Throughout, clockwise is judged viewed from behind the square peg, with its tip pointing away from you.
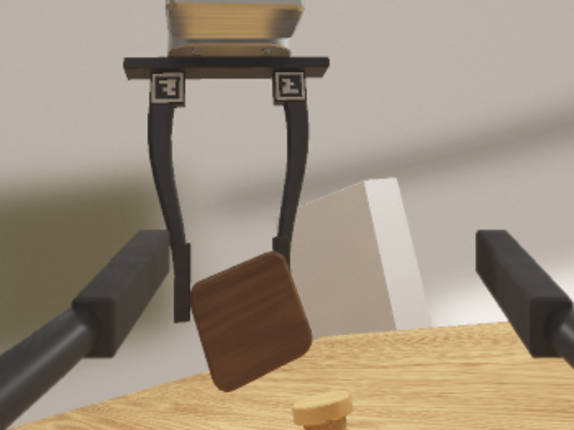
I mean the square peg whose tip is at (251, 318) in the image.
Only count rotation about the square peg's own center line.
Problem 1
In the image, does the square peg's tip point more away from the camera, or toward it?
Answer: Toward

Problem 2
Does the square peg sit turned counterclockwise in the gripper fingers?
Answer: No

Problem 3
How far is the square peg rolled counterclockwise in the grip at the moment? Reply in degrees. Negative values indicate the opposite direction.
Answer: -18
